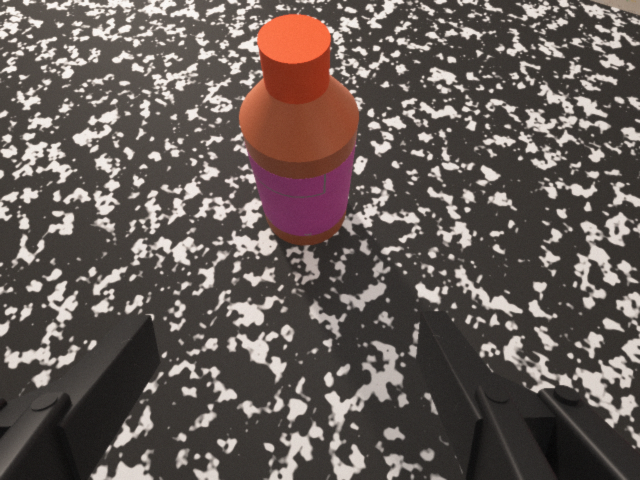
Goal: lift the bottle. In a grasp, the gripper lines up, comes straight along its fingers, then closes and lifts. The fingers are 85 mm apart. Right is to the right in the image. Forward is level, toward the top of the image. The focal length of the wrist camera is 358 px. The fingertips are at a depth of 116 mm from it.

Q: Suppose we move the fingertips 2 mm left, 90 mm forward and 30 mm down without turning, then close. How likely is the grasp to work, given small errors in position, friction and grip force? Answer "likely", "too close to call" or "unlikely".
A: likely

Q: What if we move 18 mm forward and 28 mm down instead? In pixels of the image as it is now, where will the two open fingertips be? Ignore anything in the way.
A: [192, 308] and [396, 305]
